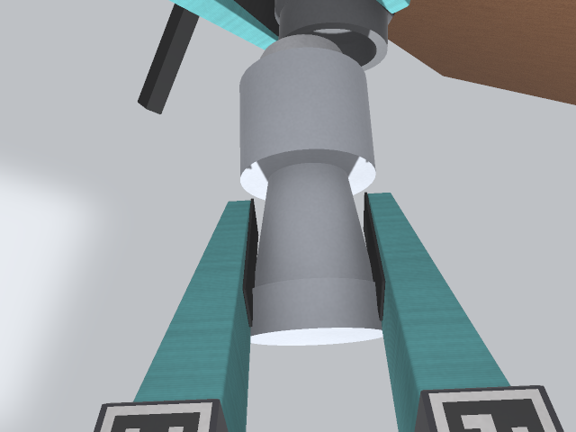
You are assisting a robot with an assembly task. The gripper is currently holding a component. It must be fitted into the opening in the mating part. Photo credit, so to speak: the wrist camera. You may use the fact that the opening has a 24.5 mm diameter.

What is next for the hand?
Tilt the component's back end 5° left and 10° away from the camera, pivoting on its leading end. Move the component 8.6 mm right and 1.6 mm towards the camera. Then slide it straight in.
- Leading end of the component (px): (301, 61)
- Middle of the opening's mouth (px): (332, 52)
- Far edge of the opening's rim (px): (330, 71)
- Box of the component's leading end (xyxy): [260, 34, 341, 85]
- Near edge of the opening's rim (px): (334, 28)
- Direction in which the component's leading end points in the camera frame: [-0.04, -0.95, 0.32]
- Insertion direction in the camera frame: [0.04, -0.99, 0.16]
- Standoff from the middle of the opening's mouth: 2.3 mm
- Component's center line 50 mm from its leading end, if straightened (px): (295, 237)
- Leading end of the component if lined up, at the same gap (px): (332, 59)
